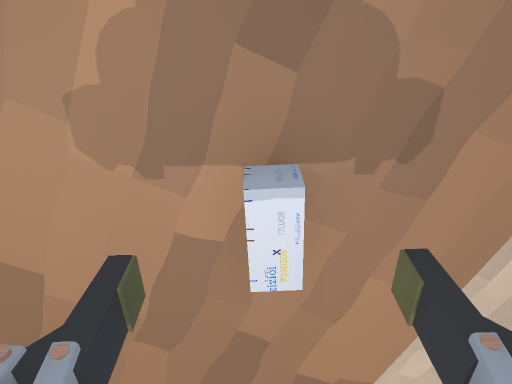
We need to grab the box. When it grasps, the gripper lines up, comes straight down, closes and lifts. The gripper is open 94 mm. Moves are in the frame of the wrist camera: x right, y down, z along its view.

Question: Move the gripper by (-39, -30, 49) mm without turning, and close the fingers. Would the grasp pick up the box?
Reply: No

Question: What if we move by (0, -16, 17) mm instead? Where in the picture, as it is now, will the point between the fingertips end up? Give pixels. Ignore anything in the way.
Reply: (266, 224)

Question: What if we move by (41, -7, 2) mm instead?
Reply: (378, 254)

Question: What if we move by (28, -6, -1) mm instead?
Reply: (344, 256)

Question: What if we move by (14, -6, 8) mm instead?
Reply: (302, 252)
